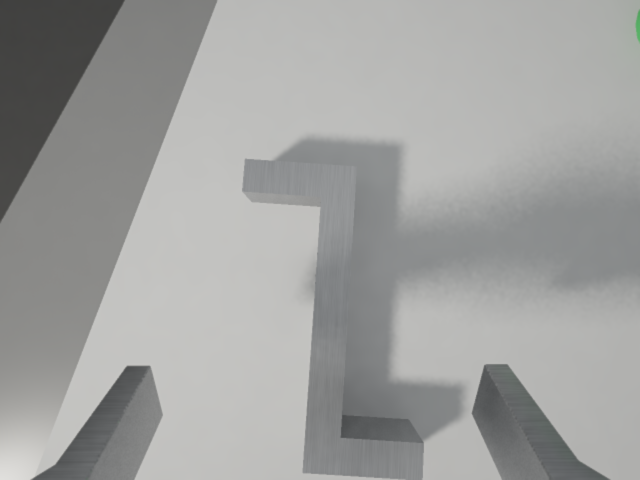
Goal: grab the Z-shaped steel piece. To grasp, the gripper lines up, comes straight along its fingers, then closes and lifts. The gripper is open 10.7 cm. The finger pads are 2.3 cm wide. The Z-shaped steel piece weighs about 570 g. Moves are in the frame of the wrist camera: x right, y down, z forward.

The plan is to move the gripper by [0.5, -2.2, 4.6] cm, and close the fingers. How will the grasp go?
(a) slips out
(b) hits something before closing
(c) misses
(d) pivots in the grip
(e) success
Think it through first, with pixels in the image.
Open fingertips: [214, 302] and [445, 302]
Their height above the table: 1.3 cm
Way in: clear.
The fingers overlap it by 1.9 cm from their tips.
Width at the pads: 1.6 cm
Once gripped, the pads press on it head-on.
Weight: about 570 g
Center of mass: [329, 310]
The pads can hold that.
Answer: e

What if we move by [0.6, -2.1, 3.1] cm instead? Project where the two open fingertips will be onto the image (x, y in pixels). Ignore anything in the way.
[205, 310] and [459, 310]

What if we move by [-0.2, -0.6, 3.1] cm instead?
[186, 345] and [440, 345]

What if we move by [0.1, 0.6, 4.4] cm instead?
[203, 363] and [438, 362]

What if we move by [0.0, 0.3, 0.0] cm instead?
[157, 401] and [477, 399]

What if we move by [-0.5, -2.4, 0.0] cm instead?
[142, 319] and [463, 318]

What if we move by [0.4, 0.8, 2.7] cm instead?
[198, 383] and [459, 382]

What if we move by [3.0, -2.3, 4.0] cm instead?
[266, 302] and [506, 302]
